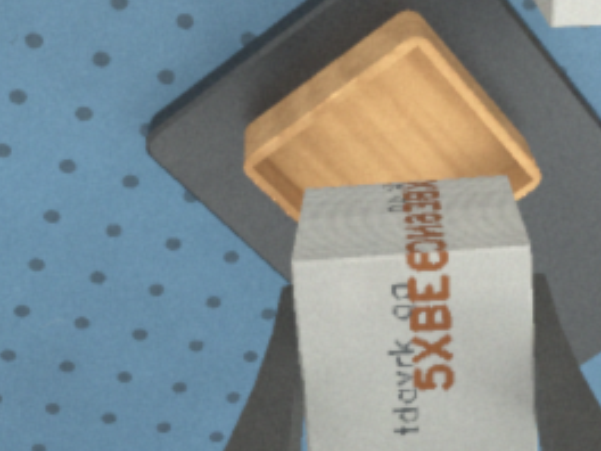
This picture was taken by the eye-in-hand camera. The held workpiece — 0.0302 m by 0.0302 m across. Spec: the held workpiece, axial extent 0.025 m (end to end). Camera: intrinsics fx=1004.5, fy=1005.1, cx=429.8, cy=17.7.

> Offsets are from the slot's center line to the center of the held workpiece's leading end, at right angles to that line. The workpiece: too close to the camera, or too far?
Too far
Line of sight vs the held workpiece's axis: 26 degrees

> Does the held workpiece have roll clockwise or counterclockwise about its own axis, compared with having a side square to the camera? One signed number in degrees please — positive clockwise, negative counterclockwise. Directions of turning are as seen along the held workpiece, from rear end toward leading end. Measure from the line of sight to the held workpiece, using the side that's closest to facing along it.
0
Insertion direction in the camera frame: [-0.15, -0.41, 0.90]
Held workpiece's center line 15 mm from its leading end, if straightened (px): (426, 342)

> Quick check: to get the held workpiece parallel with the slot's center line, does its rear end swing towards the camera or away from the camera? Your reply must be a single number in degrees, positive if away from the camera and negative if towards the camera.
14
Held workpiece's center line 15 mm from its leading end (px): (415, 322)

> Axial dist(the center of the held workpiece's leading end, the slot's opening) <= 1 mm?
No
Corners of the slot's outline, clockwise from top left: (251, 167), (417, 45), (534, 180), (378, 288)
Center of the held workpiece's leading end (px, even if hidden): (411, 273)

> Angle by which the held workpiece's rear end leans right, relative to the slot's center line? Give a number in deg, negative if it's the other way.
-4
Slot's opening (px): (396, 173)
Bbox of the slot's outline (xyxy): [251, 45, 534, 288]

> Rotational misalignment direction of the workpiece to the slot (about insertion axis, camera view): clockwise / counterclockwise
clockwise

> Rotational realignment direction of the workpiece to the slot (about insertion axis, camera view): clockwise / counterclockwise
counterclockwise
